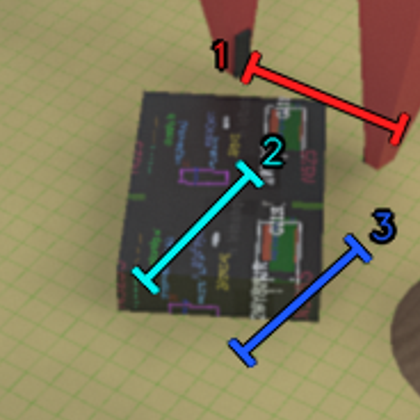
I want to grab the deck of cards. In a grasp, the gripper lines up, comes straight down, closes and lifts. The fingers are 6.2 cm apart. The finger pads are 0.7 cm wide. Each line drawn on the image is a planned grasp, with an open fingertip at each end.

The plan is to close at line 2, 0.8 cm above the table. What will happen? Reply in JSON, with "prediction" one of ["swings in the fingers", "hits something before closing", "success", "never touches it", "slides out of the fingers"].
{"prediction": "hits something before closing"}
